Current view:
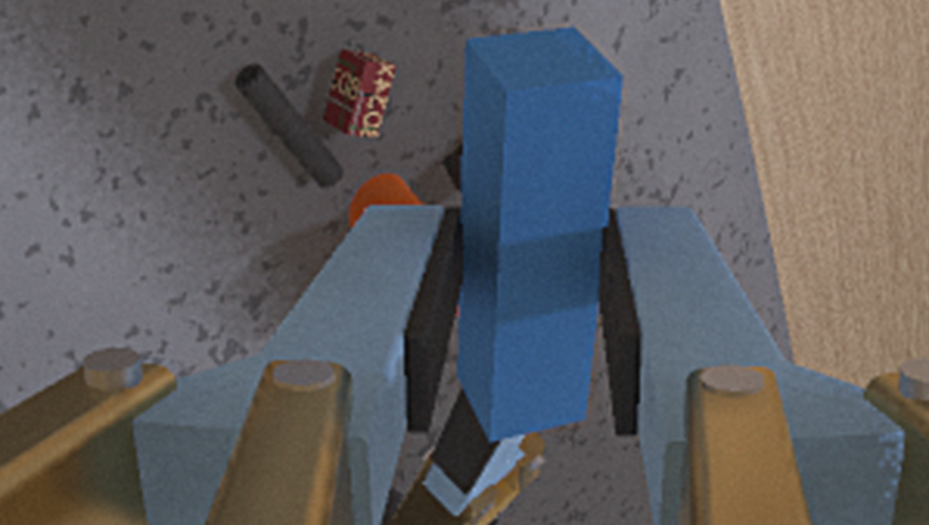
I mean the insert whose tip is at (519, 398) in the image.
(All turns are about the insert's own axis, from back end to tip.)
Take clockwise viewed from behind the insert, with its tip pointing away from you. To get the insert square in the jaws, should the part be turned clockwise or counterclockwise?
Clockwise
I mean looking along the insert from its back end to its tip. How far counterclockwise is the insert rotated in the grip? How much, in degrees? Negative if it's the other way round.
22
